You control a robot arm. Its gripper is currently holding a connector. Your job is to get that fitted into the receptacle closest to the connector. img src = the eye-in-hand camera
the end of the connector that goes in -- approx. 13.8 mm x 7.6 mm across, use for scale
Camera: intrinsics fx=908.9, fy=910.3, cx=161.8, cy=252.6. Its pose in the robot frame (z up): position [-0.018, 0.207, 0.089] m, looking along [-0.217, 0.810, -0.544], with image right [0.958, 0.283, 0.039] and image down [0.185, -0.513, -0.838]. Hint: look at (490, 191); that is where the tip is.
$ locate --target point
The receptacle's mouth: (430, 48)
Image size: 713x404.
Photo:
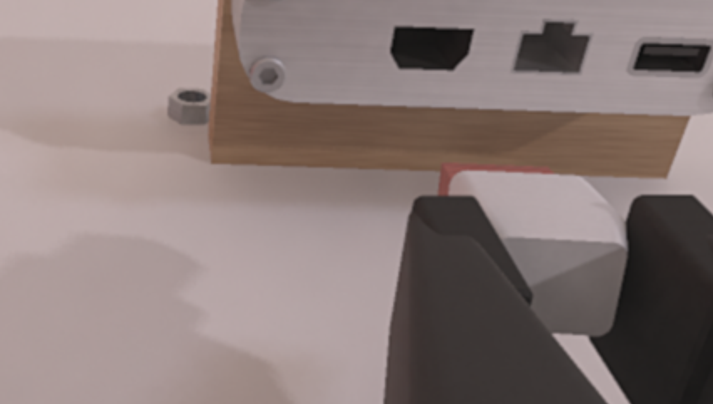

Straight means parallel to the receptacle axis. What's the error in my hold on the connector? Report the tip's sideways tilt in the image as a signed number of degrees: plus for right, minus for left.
8°
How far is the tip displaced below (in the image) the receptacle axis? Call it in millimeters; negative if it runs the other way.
+3
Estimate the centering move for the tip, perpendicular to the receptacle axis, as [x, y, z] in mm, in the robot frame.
[2.4, 0.7, 3.4]
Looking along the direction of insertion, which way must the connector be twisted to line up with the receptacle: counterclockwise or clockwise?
clockwise
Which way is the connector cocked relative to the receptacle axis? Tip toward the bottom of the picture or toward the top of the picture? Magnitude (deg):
down, 11°
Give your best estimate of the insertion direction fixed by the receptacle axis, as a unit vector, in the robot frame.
[-0.29, 0.96, 0.00]
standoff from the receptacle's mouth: 45 mm
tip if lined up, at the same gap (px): (514, 169)
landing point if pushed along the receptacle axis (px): (412, 67)
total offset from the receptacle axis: 4 mm
